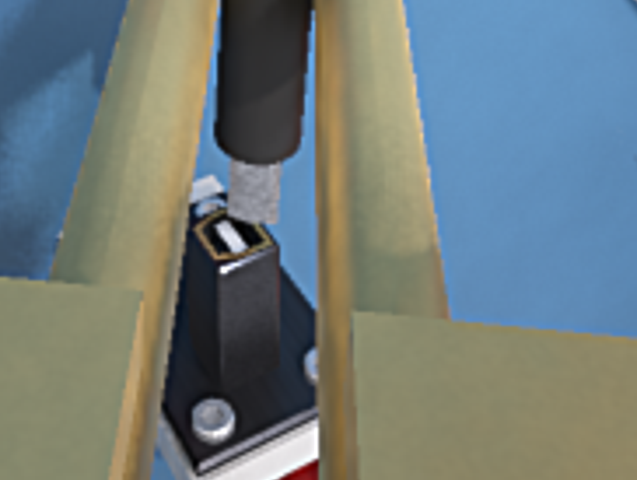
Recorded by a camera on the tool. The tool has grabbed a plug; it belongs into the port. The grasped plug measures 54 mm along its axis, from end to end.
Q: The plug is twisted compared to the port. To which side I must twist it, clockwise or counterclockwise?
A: Counterclockwise

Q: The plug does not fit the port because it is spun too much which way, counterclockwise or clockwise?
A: clockwise

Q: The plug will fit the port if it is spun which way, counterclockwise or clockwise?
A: counterclockwise

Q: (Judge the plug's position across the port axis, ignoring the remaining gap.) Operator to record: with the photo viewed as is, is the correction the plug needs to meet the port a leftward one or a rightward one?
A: Leftward

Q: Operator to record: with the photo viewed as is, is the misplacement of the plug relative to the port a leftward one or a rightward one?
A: Rightward

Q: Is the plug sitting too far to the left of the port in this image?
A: No

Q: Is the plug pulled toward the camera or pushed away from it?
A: pulled

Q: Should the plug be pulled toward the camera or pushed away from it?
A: pushed

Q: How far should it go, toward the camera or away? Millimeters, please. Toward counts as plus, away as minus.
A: -1 mm

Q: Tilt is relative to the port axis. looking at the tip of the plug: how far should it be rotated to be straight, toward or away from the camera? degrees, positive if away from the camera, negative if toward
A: +5°

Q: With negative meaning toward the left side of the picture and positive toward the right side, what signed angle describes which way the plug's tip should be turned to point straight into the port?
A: +4°

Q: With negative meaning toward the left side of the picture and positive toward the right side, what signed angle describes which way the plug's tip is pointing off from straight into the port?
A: -4°

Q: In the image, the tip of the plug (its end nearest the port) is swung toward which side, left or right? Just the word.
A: left
